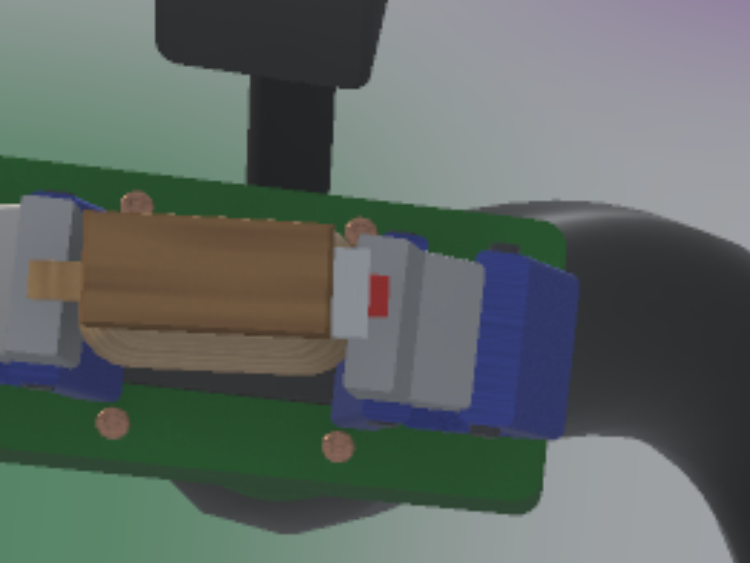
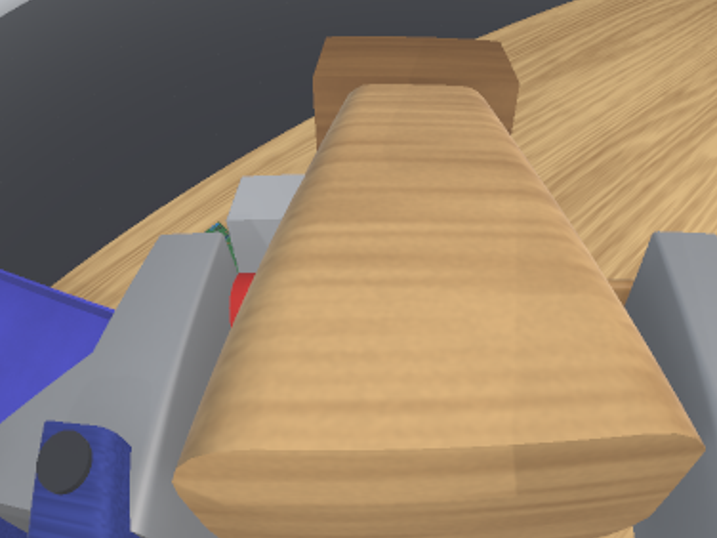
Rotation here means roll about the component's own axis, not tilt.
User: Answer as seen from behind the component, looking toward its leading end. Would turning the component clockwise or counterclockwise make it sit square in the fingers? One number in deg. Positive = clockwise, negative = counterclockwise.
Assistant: -4
